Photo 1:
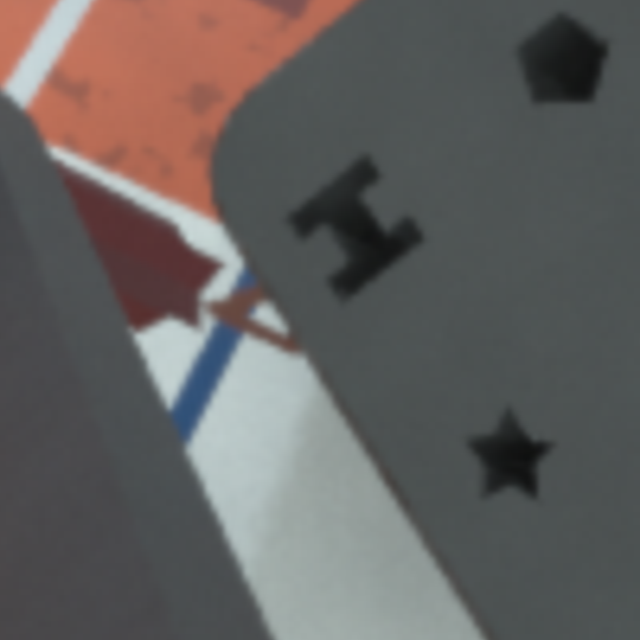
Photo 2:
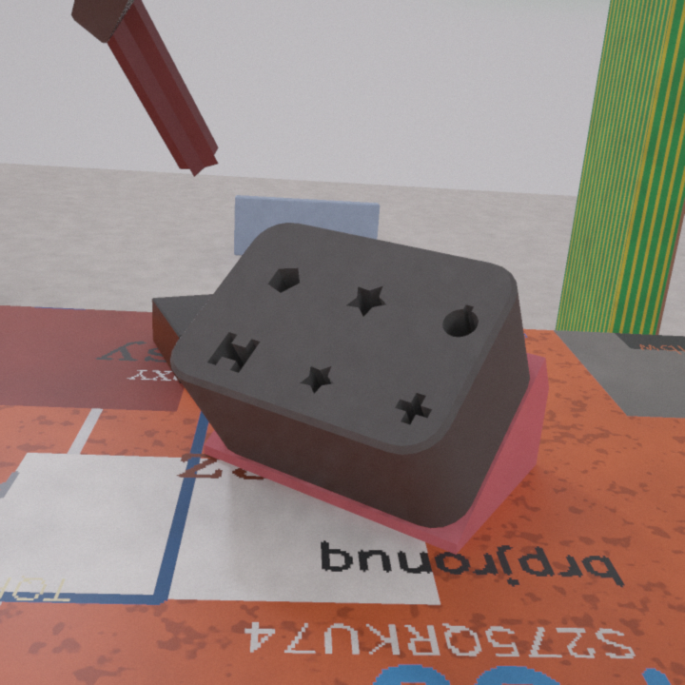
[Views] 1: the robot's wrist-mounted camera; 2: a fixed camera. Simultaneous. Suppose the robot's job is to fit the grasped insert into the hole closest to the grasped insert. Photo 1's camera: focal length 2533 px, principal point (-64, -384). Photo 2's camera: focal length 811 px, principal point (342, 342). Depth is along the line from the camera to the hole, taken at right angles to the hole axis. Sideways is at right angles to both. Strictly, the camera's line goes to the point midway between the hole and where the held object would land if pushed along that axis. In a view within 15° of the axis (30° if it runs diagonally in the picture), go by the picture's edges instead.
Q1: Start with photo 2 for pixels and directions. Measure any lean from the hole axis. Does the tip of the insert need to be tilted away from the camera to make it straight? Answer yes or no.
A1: yes
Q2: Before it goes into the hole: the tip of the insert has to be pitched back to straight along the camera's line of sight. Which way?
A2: Away from the lens
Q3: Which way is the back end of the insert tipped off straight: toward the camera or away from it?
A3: The back end is tipped away from the camera.
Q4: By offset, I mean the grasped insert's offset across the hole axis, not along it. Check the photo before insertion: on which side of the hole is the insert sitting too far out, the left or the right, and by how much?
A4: The left, 2.3 mm
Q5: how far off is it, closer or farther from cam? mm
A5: farther, 3.5 mm
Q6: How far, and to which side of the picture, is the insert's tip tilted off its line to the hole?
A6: 2° to the right
